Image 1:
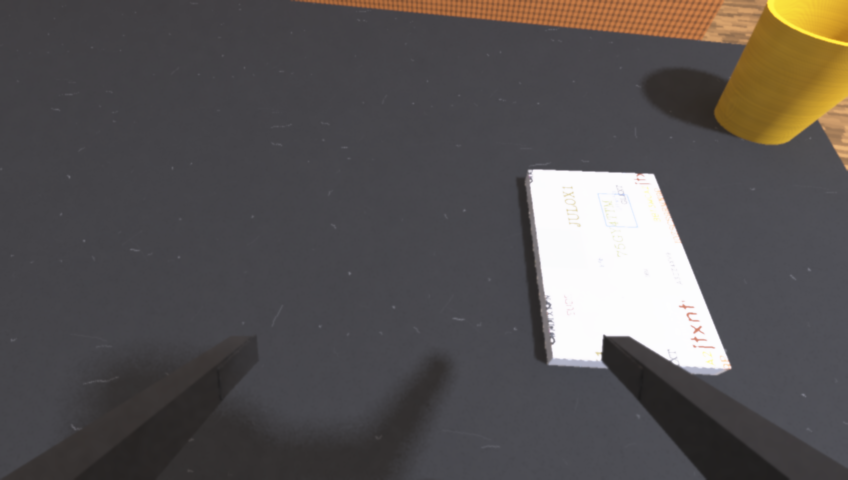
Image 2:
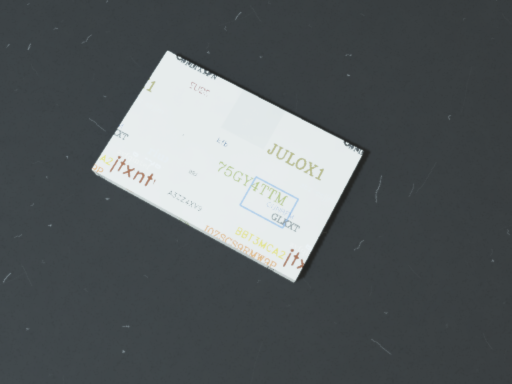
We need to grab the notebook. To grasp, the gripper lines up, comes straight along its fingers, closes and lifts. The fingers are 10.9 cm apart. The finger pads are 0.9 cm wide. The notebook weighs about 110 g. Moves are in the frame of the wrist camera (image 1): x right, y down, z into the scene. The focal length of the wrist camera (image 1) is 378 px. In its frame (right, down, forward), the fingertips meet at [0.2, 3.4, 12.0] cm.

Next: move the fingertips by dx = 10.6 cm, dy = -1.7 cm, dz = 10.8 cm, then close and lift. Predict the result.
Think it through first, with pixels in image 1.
Open fingertips: [512, 268] and [694, 268]
Their height above the table: 0.9 cm
Way in: clear.
The fingers overlap it by 0.8 cm from their tips.
Width at the pads: 8.9 cm
Once gripped, the pads press on it about 5° from head-on.
Weight: about 110 g
Center of mass: [607, 256]
The pads can hold that.
Answer: It's held firmly, and lifts cleanly.

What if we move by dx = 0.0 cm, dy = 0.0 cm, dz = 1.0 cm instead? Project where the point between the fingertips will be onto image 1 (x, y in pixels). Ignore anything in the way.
[428, 339]
